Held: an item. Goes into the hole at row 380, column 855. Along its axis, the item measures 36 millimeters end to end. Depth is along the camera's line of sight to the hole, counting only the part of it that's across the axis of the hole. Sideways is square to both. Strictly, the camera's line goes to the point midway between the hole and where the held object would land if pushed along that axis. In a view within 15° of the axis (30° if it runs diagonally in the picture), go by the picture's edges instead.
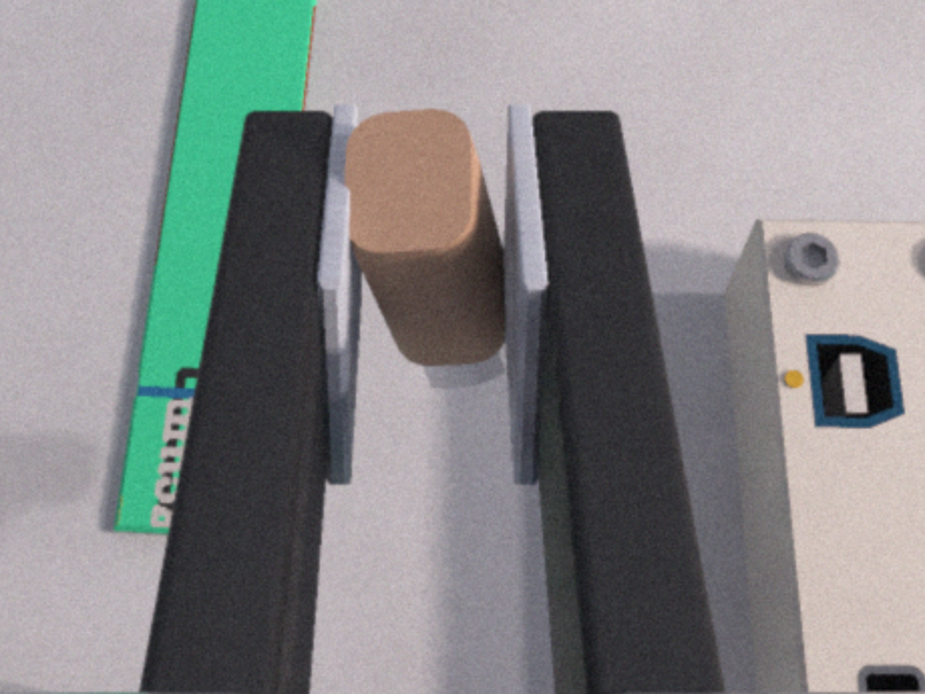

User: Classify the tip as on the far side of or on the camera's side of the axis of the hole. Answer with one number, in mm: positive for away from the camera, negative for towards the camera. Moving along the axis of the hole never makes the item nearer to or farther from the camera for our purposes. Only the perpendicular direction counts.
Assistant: -19
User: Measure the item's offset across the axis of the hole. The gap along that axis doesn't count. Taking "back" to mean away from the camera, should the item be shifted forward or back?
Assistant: back
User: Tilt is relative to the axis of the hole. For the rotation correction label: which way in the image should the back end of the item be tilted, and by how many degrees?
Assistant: Right, 9°
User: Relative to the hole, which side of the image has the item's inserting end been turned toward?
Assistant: Right
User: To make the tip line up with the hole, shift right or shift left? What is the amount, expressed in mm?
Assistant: right, 38 mm
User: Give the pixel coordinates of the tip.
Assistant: (469, 349)
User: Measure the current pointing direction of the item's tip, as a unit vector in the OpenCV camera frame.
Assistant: [0.15, 0.52, 0.84]
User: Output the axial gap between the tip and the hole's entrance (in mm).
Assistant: 15 mm
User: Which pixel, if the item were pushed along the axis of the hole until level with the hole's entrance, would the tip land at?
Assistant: (466, 396)
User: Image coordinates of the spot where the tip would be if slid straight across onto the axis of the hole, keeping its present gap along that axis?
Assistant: (889, 332)
